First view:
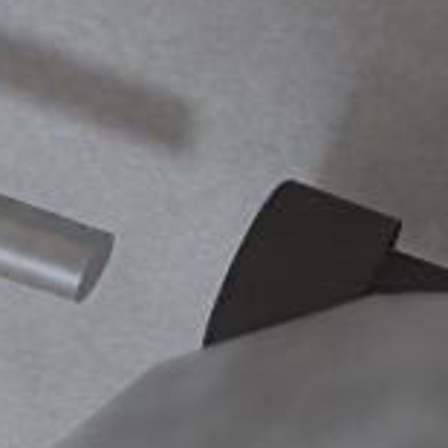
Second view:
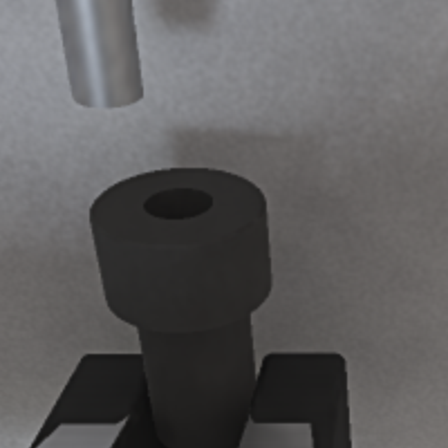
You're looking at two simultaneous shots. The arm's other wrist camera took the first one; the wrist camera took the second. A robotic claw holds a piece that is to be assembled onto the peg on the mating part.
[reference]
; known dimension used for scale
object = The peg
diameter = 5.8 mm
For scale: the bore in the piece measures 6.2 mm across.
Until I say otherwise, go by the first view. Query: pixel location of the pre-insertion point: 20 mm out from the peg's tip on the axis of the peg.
[357, 358]

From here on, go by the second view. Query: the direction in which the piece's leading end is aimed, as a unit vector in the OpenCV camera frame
[0.04, -0.81, -0.59]

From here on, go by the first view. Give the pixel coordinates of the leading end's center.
[246, 270]

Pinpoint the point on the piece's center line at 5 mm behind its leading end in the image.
[312, 293]

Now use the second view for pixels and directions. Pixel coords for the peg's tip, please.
[108, 94]

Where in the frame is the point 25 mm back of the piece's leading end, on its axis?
[206, 412]

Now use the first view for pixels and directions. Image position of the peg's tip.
[95, 268]

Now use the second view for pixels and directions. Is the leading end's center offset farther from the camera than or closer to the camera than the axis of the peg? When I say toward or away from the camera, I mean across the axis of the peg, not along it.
Closer

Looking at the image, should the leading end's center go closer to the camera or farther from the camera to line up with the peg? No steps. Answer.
Farther

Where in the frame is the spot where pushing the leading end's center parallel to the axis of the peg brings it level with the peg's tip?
[167, 98]

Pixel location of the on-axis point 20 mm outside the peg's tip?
[137, 291]

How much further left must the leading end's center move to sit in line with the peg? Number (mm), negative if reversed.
+5

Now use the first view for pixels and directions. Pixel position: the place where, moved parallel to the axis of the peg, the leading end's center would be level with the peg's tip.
[107, 220]

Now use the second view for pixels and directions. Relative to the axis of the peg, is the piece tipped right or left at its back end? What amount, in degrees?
Right, 1.2°

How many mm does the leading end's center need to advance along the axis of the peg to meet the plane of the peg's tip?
10 mm

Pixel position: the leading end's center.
[178, 203]

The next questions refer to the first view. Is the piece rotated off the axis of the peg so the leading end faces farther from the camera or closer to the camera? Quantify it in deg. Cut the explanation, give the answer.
Farther, 1.6°

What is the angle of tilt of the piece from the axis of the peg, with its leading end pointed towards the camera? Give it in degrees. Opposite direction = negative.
-1.6

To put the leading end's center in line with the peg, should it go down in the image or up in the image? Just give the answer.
Down
